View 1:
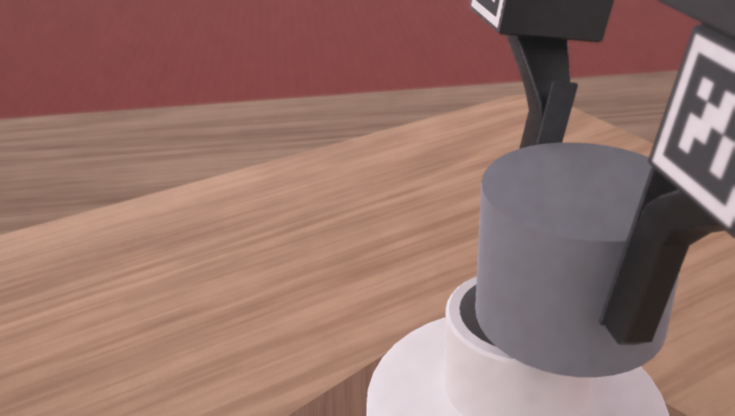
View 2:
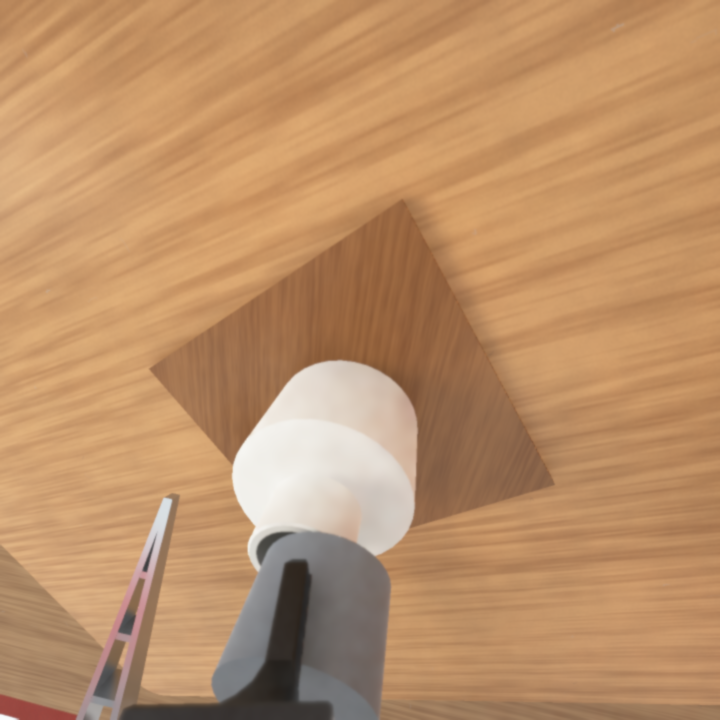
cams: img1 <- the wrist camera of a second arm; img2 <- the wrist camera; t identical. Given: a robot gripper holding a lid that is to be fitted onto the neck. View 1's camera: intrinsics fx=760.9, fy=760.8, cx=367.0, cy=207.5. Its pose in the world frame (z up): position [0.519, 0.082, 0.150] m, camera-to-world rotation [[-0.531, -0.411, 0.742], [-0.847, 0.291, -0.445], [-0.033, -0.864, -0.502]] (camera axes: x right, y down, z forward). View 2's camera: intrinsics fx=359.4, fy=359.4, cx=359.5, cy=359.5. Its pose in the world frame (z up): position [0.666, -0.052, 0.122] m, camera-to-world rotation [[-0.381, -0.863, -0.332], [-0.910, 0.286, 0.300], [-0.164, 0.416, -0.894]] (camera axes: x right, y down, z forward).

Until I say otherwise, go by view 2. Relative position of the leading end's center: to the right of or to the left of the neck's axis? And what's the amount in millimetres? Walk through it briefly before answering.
Leading end at [326, 577], neck at [297, 562]
Gap along the axis ≈ 0.4 mm
Pushed straight on, it lands at [327, 575]
Its miss has a component of 31.6 px to the right
Scale that way ≈ 3.97 px/mm
Offset = 31.6 / 3.97 = 8.0 mm
So: 8.0 mm right

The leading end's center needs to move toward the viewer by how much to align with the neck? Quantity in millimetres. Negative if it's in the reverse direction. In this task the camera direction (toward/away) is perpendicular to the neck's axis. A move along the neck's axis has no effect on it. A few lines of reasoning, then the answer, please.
View 2: leading end at [326, 577], neck at [297, 562]
View 1: leading end at [568, 314], neck at [522, 311]
Let g be the gap along the axis, d the offset away from view 2's camera, and s the offset to the right in view 2
s ≈ 8.0 mm
In view 2 it looks 0.8 mm out along the axis: 0.84 g + 0.54 d - 0.02 s = 0.8
In view 1 it looks 0.4 mm out along the axis: 0.79 g - 0.6 d + 0.09 s = 0.4
Solving: g = 0.4 mm, d = 1.1 mm
So: 1.1
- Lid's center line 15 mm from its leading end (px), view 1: [577, 242]
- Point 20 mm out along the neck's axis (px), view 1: [530, 215]
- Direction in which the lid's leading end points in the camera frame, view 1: [0.03, 0.86, 0.50]
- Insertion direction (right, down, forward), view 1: [0.03, 0.86, 0.50]
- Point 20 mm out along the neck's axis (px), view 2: [266, 654]
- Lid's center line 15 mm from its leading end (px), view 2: [309, 644]
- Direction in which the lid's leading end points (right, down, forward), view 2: [0.16, -0.42, 0.89]
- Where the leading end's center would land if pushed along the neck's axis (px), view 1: [568, 316]

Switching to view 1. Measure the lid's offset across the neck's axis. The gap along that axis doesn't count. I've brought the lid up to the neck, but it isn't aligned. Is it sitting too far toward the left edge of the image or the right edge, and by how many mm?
The right edge, 8.0 mm

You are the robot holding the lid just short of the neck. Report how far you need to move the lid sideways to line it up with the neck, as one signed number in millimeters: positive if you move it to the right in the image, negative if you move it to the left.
-8.0 mm
